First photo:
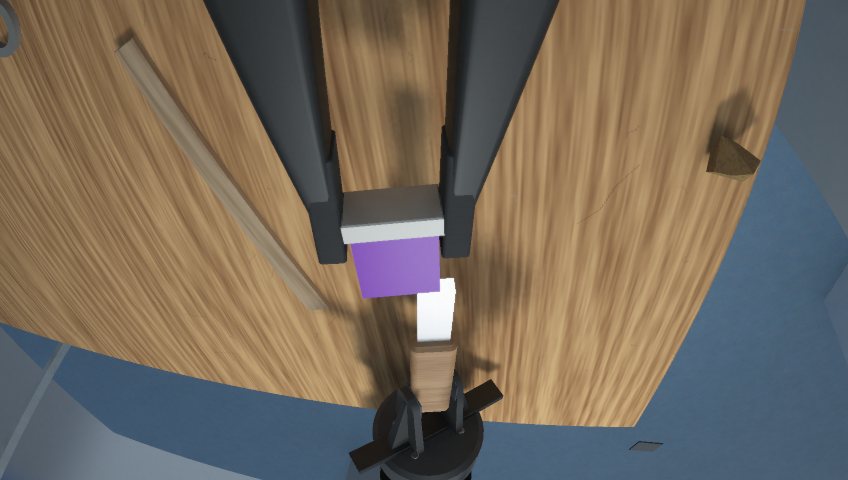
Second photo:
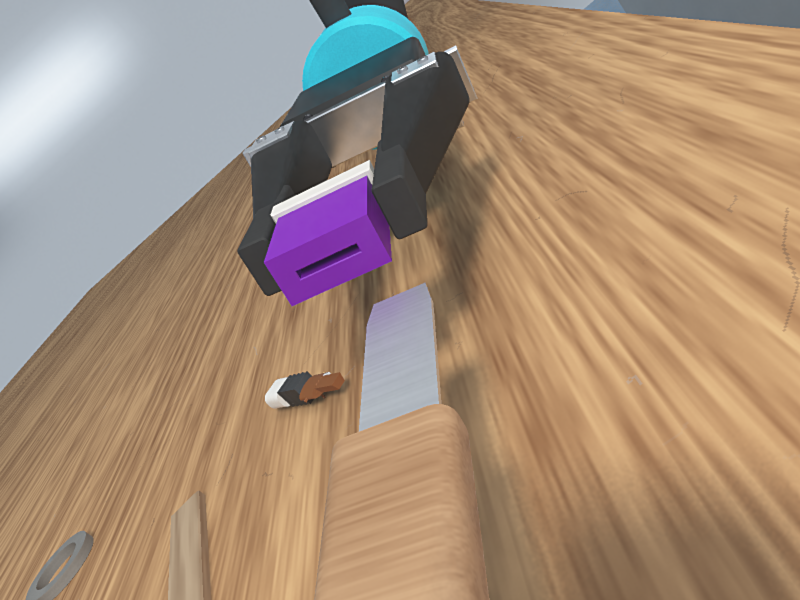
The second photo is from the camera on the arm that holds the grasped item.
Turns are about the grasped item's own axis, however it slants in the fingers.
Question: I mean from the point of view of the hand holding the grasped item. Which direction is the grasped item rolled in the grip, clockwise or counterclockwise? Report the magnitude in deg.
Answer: Counterclockwise, 26 degrees

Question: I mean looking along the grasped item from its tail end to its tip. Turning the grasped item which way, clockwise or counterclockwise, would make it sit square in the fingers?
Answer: Clockwise

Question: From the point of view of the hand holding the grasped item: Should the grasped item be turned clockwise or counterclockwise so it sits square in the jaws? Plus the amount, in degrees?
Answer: Clockwise, 26 degrees

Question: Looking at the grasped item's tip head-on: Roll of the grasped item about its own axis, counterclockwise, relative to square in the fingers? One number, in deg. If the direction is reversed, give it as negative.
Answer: -26
